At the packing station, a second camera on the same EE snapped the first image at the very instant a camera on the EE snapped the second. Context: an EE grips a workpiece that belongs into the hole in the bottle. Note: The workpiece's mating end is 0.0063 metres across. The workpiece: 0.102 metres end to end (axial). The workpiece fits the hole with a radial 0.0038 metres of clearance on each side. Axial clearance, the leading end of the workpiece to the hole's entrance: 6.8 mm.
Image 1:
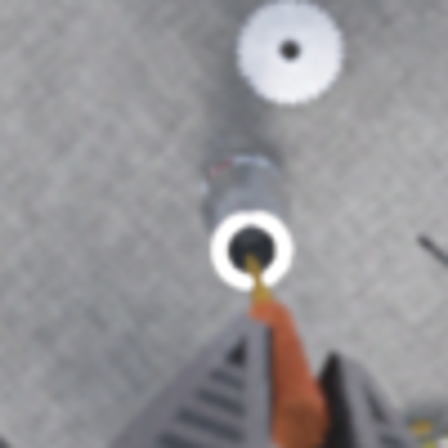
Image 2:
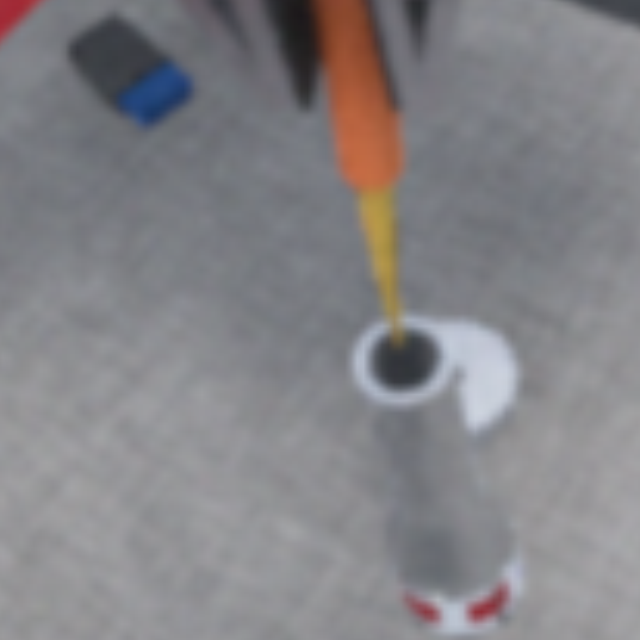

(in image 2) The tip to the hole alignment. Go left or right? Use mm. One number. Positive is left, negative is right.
-0.3
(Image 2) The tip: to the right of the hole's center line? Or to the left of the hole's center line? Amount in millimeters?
Left, 0.3 mm
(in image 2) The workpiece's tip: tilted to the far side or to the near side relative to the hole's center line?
Far side
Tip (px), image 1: (251, 257)
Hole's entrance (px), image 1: (251, 250)
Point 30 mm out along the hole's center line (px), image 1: (255, 274)
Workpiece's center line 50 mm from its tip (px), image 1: (268, 321)
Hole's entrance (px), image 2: (403, 359)
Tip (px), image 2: (397, 341)
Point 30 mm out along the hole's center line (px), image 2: (379, 261)
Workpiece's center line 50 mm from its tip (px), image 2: (372, 170)
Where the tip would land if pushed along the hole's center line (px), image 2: (402, 362)
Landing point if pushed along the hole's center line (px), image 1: (250, 252)
